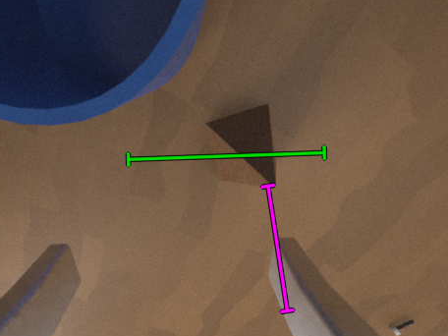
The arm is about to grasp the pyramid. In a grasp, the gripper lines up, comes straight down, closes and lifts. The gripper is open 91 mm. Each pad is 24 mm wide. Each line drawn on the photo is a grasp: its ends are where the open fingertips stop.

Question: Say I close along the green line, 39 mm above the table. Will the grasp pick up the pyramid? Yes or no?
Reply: Yes
